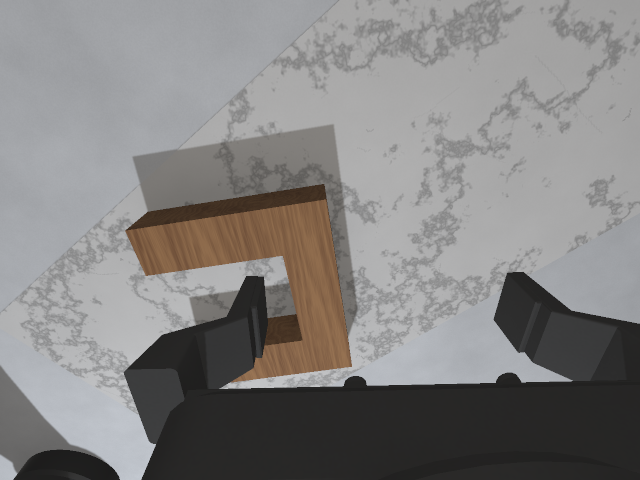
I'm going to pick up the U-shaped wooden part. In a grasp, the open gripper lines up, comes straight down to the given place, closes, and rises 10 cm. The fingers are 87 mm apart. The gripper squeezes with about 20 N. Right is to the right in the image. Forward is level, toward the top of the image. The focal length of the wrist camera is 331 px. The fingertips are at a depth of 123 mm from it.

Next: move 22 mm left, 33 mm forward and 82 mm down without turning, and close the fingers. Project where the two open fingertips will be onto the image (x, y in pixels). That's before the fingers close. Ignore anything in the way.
(239, 159) and (398, 158)

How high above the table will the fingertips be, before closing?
16 mm

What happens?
The fingers miss it, and close on air.
